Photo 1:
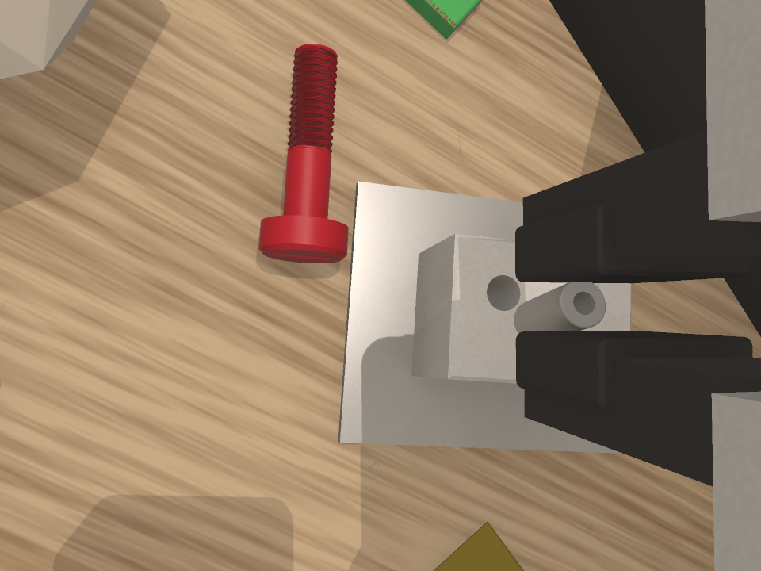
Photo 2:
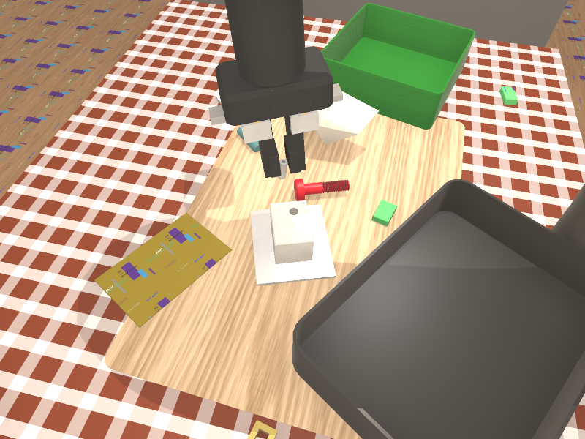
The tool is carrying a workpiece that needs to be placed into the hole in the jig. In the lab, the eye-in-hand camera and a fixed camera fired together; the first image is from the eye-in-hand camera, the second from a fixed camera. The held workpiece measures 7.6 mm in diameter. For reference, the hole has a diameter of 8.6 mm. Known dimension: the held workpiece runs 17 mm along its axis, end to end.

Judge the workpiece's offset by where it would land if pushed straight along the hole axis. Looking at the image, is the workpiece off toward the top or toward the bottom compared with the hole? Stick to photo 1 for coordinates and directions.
It's off toward the bottom of the image.
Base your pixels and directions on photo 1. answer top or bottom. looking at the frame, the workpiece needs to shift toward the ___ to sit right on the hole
top
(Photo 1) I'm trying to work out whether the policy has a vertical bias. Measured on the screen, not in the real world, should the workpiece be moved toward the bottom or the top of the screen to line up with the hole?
Top
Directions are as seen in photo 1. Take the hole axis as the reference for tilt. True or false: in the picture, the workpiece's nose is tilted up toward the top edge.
False
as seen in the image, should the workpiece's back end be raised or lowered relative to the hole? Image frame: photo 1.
it should be lowered.
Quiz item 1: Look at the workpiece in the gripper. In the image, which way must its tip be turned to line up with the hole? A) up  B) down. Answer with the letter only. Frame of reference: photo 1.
A
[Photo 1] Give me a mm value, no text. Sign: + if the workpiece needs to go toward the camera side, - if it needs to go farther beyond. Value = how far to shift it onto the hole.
-12
